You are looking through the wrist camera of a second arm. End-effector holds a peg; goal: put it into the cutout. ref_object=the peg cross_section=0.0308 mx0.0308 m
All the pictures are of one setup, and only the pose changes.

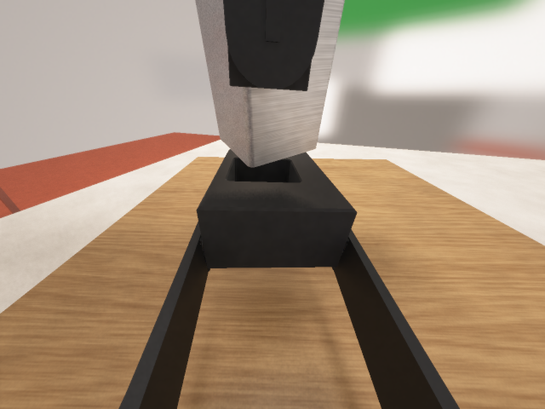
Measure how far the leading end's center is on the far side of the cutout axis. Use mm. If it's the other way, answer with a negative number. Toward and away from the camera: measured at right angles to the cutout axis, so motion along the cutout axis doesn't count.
-4.3

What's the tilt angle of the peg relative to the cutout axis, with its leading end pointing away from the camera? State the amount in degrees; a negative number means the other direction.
10.8

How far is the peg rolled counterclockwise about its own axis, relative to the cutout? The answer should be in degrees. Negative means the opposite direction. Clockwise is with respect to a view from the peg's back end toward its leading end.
28.7

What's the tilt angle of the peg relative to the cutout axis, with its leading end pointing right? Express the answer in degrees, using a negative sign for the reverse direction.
2.7

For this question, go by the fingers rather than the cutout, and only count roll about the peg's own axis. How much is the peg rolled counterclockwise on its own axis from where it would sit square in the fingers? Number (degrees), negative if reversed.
26.8

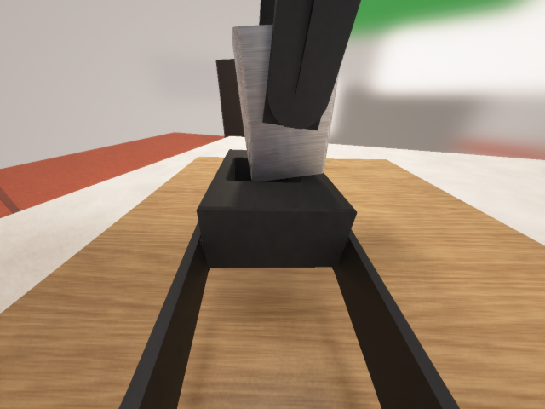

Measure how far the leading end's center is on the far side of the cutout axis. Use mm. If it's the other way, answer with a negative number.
0.5

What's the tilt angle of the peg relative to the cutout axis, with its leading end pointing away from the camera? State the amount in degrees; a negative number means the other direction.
6.5

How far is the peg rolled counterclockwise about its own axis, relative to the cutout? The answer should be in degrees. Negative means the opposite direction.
6.4

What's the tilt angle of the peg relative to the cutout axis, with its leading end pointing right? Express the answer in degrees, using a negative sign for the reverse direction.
5.8

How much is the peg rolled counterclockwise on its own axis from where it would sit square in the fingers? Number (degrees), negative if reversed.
-0.2

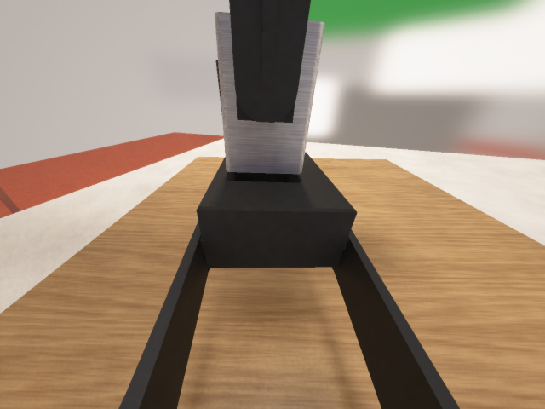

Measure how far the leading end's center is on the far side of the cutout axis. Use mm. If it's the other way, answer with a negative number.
0.0

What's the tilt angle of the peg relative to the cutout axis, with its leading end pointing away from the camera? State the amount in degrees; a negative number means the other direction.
0.0

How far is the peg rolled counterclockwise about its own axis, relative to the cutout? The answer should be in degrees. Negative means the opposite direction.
0.0

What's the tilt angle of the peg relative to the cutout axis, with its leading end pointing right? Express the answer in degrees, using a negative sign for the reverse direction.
0.0

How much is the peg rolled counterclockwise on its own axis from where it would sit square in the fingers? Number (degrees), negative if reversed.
0.0

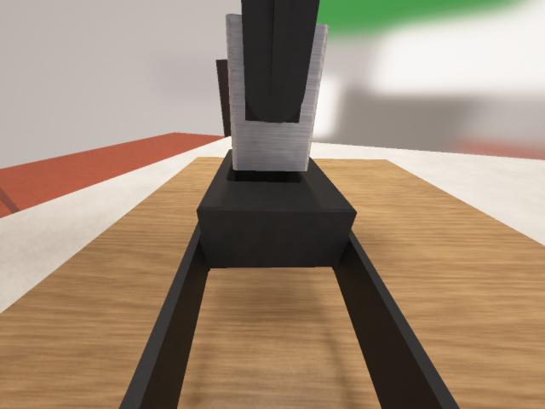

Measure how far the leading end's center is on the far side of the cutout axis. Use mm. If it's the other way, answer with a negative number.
0.8

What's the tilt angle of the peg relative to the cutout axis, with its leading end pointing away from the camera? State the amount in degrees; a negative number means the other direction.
-3.5

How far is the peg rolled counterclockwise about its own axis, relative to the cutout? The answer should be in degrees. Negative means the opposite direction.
2.7

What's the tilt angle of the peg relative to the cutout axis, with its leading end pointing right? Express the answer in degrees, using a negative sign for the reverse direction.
0.3

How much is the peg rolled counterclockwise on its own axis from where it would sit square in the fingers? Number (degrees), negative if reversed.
0.0

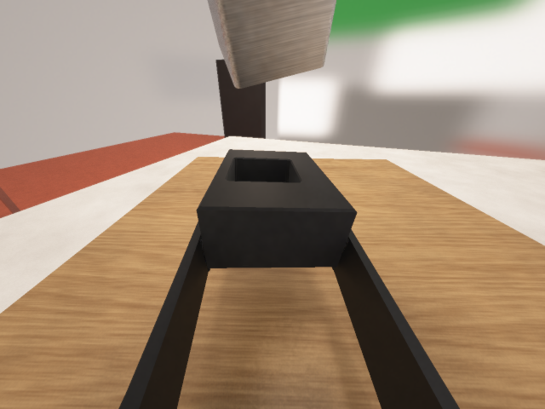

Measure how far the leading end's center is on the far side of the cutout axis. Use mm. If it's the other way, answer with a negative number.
0.1

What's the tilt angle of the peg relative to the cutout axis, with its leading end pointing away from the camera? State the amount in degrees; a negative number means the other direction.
33.7

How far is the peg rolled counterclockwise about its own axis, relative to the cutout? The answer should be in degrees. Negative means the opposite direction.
14.3

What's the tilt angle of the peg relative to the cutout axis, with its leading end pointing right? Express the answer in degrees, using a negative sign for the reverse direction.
6.6

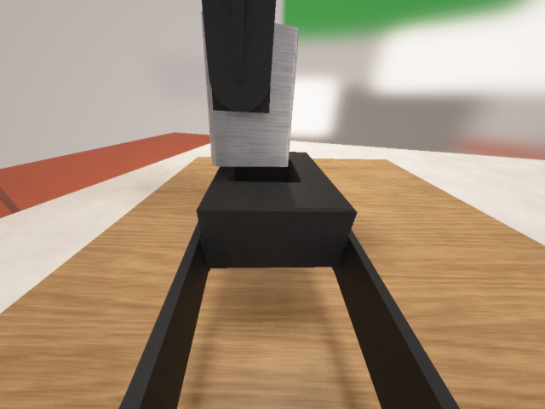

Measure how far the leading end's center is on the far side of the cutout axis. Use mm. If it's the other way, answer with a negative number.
0.6

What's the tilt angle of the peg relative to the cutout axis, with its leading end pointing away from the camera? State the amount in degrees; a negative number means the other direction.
-9.8

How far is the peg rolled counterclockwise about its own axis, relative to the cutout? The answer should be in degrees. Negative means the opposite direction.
9.5

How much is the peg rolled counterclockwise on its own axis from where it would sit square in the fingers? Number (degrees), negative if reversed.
11.8

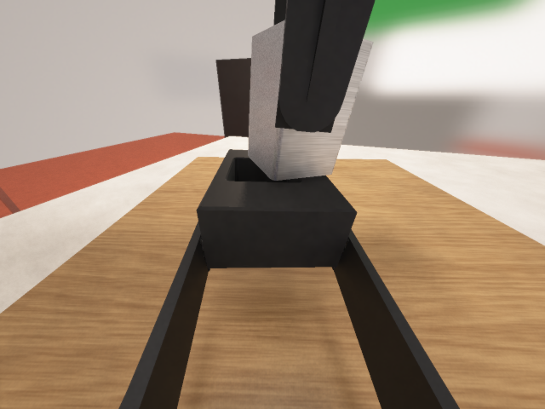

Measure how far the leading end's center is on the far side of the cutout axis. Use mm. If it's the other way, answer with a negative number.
1.0

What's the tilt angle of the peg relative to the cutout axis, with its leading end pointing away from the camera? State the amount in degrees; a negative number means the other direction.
1.5

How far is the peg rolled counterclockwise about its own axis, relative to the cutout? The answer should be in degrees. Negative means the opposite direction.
21.5

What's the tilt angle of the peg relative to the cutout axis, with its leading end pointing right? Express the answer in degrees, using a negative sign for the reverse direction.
-2.8

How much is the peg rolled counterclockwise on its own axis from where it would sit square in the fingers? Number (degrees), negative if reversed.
20.9

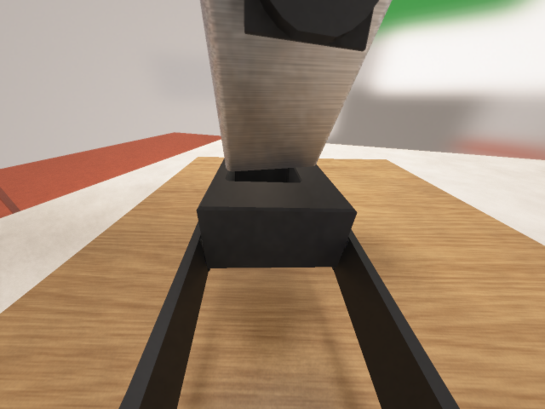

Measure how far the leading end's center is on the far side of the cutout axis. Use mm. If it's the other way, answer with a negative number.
-13.3

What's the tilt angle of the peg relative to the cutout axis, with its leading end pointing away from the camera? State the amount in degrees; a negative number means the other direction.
27.3

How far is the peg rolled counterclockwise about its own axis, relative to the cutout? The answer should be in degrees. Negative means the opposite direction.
9.0

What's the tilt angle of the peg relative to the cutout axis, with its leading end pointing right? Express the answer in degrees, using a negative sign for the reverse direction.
-2.8

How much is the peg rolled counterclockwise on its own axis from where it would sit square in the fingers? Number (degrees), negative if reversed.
-1.2
